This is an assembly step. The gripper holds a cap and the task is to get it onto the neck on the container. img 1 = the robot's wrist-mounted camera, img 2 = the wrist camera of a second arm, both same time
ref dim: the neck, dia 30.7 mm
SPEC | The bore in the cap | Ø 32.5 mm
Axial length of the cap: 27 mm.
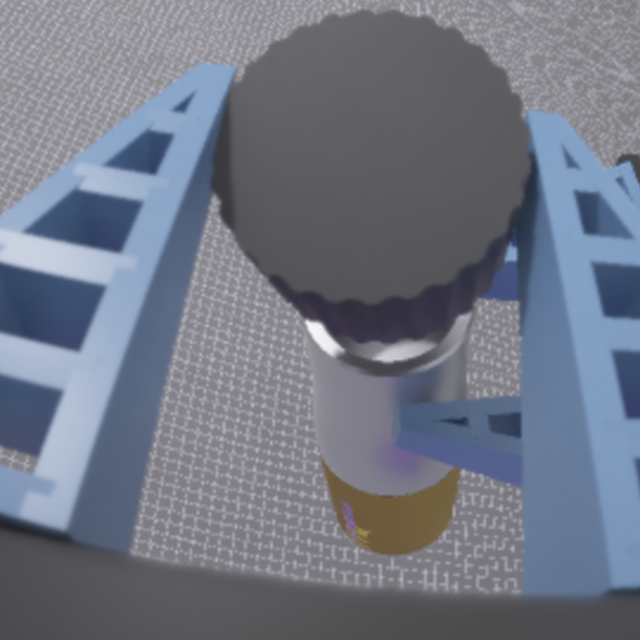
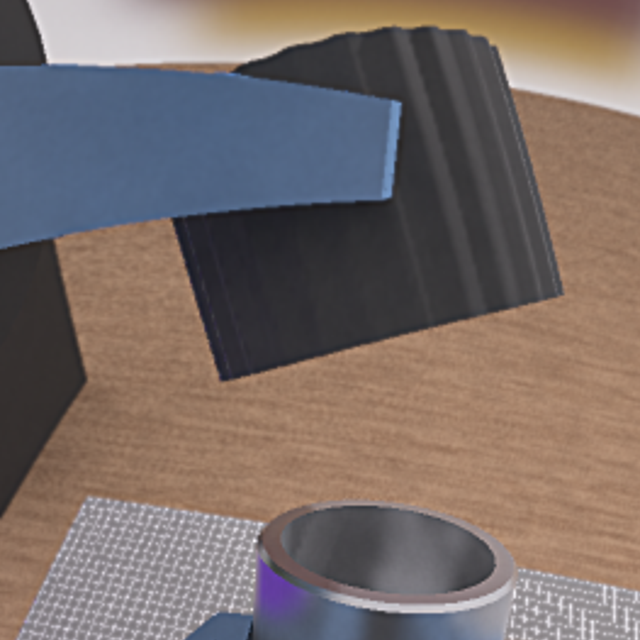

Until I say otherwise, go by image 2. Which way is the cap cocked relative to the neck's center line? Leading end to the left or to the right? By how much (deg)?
right, 22°
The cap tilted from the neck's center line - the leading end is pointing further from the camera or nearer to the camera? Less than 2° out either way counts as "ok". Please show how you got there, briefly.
If it were straight, the cap would be seen about 83° from end-on
It's seen about 88° from end-on
Its rear end leans 88 - 83 = 5° further from the camera, so its leading end points nearer to the camera
Final answer: nearer
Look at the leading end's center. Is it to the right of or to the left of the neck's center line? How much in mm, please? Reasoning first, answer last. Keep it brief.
Leading end at [390, 332], neck at [389, 544]
Gap along the axis ≈ 24.3 mm
Pushed straight on, it lands at [365, 540]
Its miss has a component of 23.9 px to the left
Scale that way ≈ 8.59 px/mm
Offset = 23.9 / 8.59 = 2.8 mm
Final answer: left, 2.8 mm
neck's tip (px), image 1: [387, 299]
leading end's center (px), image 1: [384, 220]
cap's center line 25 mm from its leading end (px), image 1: [368, 149]
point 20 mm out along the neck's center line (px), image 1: [385, 225]
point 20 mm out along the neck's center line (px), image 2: [411, 374]
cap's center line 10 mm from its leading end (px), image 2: [366, 242]
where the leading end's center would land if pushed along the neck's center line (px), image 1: [386, 312]
